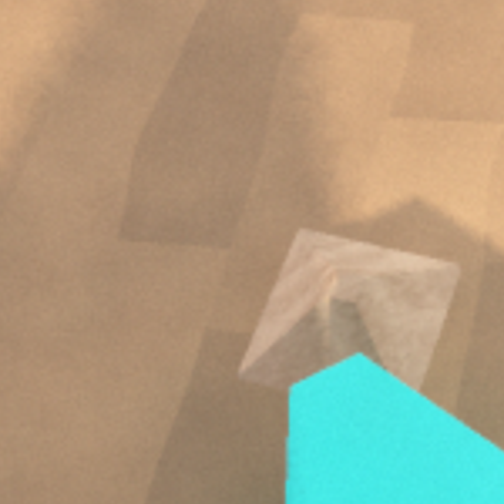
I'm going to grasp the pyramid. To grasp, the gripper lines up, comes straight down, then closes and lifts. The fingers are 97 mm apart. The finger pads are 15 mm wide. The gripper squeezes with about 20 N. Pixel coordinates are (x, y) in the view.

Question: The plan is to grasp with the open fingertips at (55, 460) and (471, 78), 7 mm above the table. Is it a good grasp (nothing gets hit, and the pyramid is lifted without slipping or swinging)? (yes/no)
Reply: no
